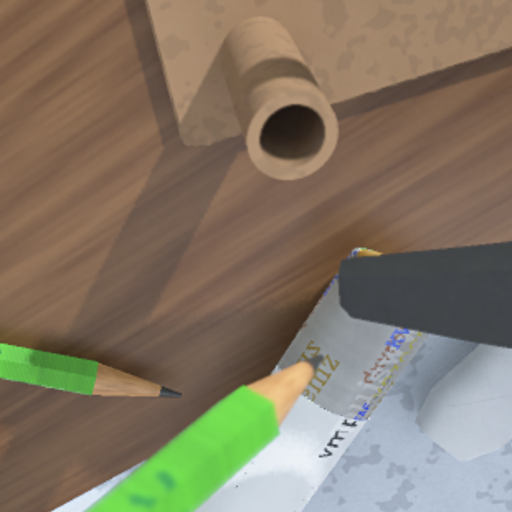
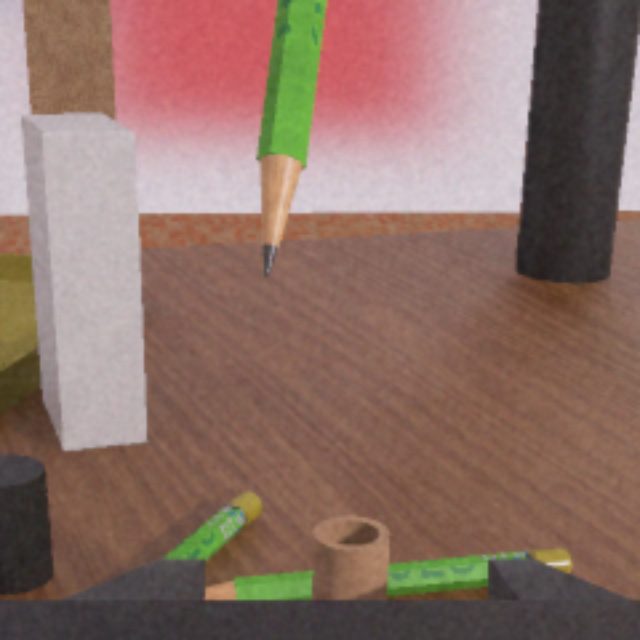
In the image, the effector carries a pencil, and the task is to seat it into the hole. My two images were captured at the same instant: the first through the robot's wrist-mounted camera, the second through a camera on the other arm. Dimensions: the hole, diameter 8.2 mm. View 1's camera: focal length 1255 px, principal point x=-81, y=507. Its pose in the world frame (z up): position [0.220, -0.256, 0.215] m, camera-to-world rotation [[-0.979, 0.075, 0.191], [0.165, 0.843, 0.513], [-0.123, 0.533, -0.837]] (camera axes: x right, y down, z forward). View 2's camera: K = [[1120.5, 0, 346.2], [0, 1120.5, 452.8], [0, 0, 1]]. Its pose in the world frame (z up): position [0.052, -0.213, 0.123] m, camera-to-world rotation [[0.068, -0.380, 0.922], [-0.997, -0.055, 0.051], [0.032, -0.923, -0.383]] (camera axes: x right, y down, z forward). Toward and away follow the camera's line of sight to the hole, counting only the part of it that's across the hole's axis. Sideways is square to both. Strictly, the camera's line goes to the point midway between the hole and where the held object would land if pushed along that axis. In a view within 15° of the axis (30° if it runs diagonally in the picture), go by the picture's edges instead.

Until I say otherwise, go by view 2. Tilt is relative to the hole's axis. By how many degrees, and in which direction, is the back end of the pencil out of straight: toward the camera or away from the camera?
32°, away from the camera
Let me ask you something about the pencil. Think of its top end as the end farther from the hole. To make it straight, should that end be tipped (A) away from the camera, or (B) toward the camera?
B
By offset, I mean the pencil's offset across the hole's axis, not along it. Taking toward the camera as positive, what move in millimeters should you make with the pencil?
2.9 mm
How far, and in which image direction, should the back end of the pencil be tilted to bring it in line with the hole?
6° to the left
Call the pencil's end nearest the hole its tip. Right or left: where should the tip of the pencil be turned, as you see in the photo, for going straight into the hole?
right
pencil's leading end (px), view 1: x=320, y=357
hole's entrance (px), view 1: x=292, y=136
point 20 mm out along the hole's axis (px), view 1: x=314, y=186
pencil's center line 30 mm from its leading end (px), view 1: x=180, y=476
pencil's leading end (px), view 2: x=266, y=275
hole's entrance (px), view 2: x=351, y=532
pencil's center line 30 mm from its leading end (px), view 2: x=292, y=74
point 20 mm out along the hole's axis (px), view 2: x=356, y=405
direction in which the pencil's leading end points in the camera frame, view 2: [-0.11, 0.98, -0.17]
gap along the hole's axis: 37.7 mm
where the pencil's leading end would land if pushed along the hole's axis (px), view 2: x=265, y=522
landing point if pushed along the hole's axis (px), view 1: x=280, y=235
